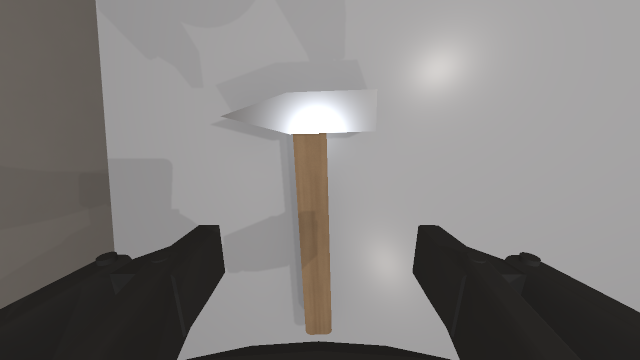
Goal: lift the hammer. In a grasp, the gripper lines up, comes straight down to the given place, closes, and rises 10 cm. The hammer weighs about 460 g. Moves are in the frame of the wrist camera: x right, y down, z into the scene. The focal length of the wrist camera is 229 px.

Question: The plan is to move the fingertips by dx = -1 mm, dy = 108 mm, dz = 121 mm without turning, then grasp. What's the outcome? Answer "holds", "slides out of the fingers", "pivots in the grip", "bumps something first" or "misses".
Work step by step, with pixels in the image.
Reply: Open fingertips: (277, 326) and (360, 326)
Their height above the table: 11 mm
Way in: clear.
The fingers overlap it by 9 mm from their tips.
Width at the pads: 22 mm
Once gripped, the pads press on it head-on.
Weight: about 460 g
Center of mass: (314, 128), 176 mm horizontally from the middle of where it's gripped
That's more twist than the pads can resist.
Answer: pivots in the grip

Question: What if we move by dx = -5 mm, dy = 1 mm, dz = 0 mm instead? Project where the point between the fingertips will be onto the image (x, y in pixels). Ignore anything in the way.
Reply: (306, 251)

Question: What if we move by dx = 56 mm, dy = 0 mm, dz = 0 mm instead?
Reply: (456, 249)
